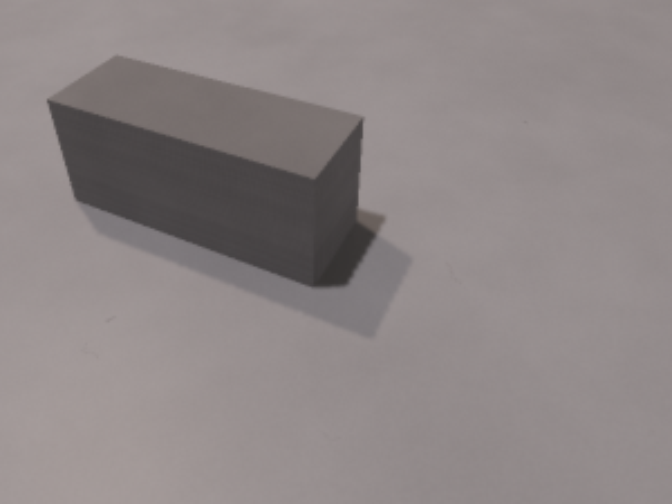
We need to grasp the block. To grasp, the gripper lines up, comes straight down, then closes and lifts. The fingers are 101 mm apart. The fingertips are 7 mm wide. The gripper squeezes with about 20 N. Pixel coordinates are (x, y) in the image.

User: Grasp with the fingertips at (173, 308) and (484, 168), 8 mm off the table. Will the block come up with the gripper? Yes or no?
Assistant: No
